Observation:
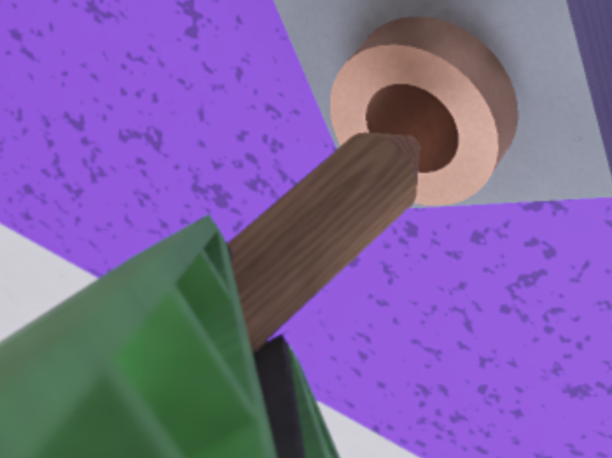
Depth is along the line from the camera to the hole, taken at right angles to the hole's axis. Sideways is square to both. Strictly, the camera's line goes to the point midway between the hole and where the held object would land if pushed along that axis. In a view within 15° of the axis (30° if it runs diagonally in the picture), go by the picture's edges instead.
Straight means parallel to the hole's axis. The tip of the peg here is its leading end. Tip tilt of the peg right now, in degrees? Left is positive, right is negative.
-9°
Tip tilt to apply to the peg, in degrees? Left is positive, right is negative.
+9°
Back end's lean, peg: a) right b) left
b
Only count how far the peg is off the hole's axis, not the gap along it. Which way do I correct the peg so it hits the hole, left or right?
left
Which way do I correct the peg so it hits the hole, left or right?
left
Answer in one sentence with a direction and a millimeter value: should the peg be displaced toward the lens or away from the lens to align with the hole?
It should be displaced 4.4 mm away from the lens.
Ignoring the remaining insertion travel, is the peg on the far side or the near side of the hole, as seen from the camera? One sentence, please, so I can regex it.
It is on the near side.
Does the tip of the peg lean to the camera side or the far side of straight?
It leans to the camera side, by 7°.
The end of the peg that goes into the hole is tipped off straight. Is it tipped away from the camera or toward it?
toward
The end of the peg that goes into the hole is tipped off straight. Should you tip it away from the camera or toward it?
away
